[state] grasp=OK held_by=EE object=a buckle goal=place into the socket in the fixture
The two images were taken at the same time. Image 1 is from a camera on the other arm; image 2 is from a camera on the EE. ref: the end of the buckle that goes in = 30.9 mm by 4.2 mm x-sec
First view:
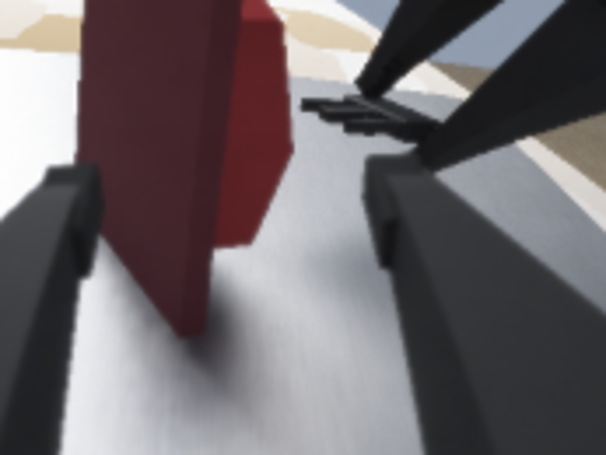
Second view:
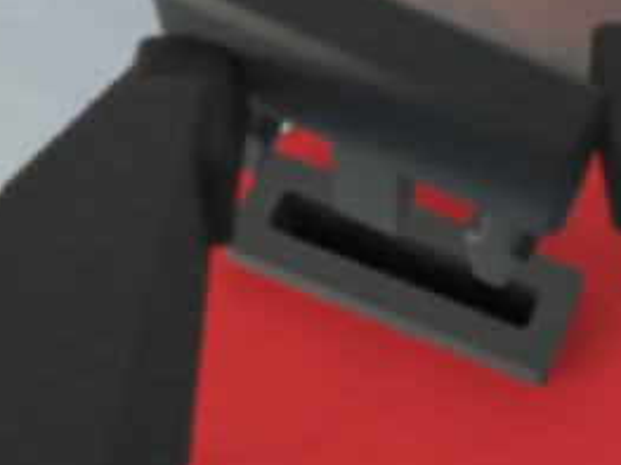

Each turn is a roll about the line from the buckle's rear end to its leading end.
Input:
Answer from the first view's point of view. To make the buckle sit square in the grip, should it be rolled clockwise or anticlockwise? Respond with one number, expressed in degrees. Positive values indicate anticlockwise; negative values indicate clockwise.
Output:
-27.2
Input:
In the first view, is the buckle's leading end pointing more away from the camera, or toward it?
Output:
toward
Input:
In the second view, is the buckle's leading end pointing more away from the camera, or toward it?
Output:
away
